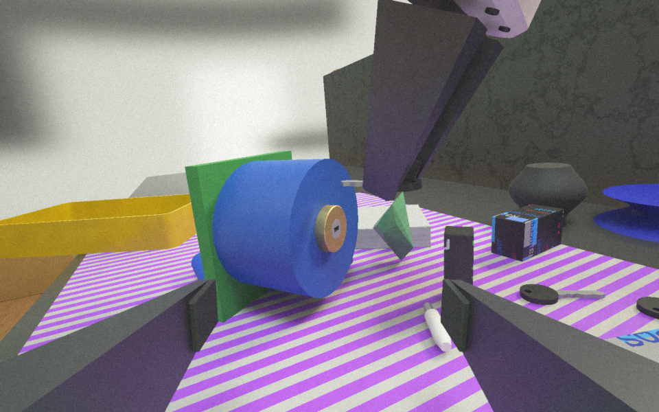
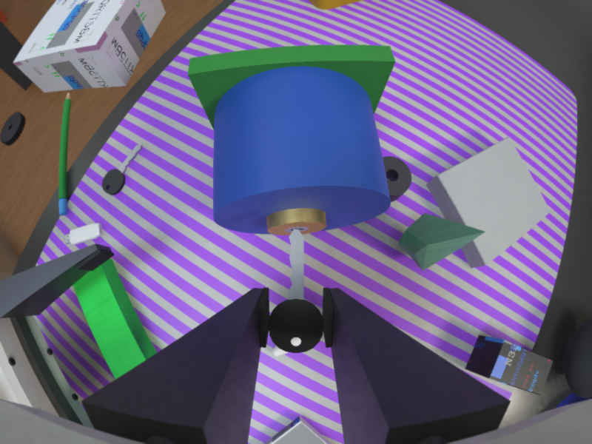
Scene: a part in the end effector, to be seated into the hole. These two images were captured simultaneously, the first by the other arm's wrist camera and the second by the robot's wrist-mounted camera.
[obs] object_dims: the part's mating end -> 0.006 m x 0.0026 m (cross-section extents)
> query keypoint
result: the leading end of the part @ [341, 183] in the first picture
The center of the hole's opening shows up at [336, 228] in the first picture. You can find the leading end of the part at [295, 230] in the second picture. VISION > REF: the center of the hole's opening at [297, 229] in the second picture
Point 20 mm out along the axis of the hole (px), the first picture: [366, 231]
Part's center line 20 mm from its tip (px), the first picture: [371, 183]
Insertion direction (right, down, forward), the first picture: [-0.87, -0.04, 0.49]
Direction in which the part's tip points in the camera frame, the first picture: [-0.83, -0.06, 0.56]
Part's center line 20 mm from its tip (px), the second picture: [295, 280]
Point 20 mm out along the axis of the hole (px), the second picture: [300, 269]
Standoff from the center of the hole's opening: 6.3 mm
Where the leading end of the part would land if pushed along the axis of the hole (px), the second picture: [294, 214]
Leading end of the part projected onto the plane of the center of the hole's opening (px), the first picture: [332, 183]

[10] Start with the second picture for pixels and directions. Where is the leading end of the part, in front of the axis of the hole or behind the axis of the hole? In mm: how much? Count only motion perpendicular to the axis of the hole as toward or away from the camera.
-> 29.3 mm in front

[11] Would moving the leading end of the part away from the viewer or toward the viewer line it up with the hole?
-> Away

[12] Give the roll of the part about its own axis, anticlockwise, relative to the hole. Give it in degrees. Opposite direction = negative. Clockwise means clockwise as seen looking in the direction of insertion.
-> 0

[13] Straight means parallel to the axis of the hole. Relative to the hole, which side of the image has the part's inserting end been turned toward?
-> Right

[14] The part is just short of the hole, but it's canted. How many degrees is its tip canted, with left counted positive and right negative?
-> -5°

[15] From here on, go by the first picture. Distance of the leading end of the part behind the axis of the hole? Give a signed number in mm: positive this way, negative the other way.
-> -8.7

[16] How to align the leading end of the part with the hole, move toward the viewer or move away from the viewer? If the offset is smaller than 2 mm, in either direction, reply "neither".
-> Away

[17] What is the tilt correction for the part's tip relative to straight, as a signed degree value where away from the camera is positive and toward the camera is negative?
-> -5°

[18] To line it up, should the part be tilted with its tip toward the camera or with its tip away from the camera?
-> Tilt it 5° with its tip toward the camera.
